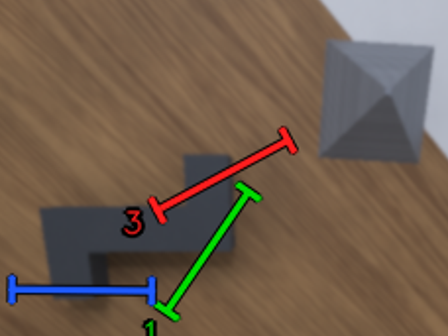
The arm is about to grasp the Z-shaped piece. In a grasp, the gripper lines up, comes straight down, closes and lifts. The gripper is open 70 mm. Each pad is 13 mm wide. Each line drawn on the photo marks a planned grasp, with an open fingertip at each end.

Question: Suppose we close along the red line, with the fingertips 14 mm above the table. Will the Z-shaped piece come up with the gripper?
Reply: No
